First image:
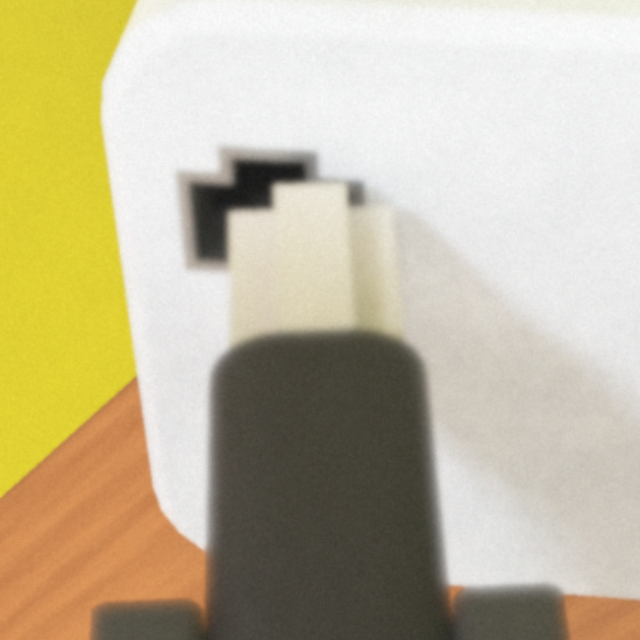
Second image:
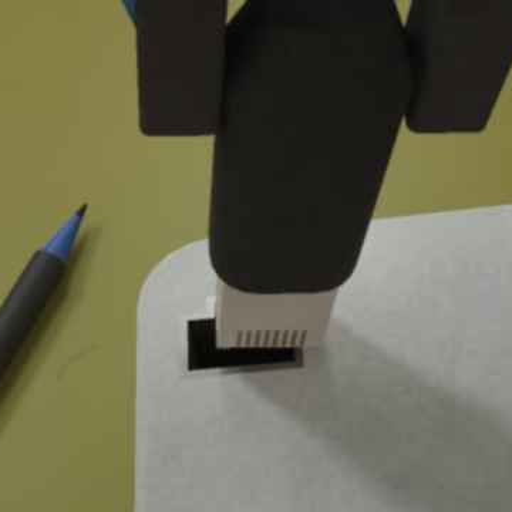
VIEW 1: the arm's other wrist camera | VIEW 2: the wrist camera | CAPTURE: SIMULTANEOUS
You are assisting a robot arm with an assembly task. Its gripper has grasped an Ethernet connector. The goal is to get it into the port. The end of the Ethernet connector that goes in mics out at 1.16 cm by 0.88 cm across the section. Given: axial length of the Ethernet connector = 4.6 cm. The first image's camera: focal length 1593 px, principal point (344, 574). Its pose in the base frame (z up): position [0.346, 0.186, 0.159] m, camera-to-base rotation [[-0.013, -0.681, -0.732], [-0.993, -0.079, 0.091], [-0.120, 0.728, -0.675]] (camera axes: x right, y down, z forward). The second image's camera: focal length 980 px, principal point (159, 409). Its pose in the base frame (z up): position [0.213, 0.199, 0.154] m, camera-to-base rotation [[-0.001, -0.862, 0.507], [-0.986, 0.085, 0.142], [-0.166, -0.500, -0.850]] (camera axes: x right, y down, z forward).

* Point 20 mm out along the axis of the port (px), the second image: (220, 225)
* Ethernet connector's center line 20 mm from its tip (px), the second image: (287, 214)
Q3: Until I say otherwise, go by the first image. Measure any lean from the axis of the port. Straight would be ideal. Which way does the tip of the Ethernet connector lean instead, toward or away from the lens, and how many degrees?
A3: Toward the lens, 3°
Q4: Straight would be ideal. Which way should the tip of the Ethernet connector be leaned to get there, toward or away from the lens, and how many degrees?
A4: Away from the lens, 3°
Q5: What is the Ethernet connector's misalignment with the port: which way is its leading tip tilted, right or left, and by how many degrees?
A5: Left, 10 degrees
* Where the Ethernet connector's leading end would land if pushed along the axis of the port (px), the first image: (316, 223)
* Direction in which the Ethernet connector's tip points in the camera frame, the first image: [-0.04, -0.79, 0.61]
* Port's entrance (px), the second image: (239, 340)
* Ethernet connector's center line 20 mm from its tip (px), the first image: (320, 445)
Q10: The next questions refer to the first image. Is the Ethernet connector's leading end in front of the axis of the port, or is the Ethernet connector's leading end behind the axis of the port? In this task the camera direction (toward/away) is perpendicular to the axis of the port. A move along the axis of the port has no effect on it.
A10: In front
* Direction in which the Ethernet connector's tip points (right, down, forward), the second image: [0.01, 0.43, 0.90]
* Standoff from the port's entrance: 2.4 mm
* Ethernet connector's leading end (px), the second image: (267, 322)
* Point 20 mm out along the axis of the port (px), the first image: (226, 402)
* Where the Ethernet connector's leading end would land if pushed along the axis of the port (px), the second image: (269, 334)
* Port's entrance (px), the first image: (271, 226)
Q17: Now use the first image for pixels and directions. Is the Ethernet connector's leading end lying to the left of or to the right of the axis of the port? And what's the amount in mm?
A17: 3.2 mm right
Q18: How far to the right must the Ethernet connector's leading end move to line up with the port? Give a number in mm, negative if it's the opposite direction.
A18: -3.2
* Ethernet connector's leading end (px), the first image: (312, 242)
